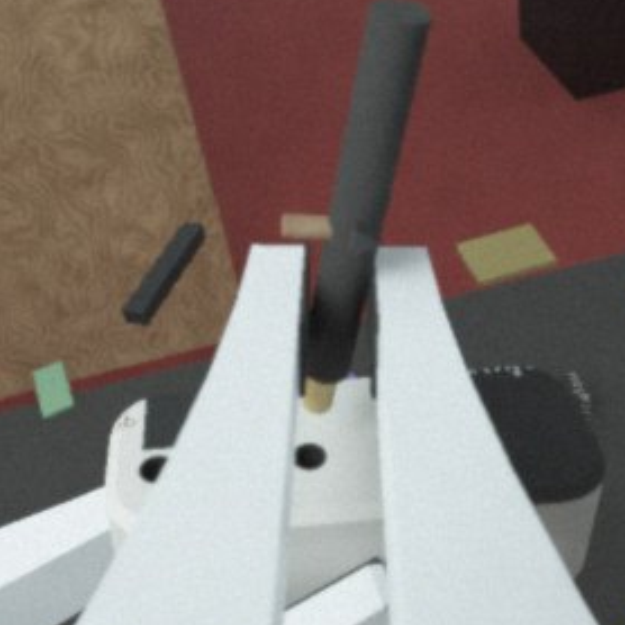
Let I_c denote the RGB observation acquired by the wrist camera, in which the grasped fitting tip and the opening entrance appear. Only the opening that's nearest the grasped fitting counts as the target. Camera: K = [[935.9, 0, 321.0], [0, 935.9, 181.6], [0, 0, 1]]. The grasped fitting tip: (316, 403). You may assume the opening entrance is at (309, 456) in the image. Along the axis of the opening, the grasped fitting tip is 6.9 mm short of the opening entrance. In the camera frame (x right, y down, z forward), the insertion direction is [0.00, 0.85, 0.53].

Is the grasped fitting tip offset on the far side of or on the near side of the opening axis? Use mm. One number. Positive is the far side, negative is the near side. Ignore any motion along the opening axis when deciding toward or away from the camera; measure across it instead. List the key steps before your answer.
Tip at (316, 403), opening at (309, 456)
Gap along the axis ≈ 6.9 mm
Pushed straight in, it lands at (317, 441)
Its miss has a component of 15.3 px to the far side
Scale that way ≈ 5.99 px/mm
Offset = 15.3 / 5.99 = 2.6 mm
Answer: +2.6
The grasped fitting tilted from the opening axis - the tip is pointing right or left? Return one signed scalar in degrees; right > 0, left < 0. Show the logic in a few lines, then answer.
Tip at (316, 403)
50 mm back along its center line: (393, 44)
If it were straight, that would be at (316, 36)
The difference has a component of 77.4 px right
At about 10.2 px/mm, that's 77.4 / 10.2 = 7.6 mm
Its back end leans asin(7.6 / 50) = 9° that way, so its tip points left
Answer: -9
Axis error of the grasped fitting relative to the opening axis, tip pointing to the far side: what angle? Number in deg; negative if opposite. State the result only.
+1
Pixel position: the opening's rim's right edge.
(325, 456)
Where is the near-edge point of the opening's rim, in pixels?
(309, 469)
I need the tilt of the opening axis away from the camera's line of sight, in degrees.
41°
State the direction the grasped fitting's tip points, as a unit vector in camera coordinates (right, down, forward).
[-0.15, 0.83, 0.54]
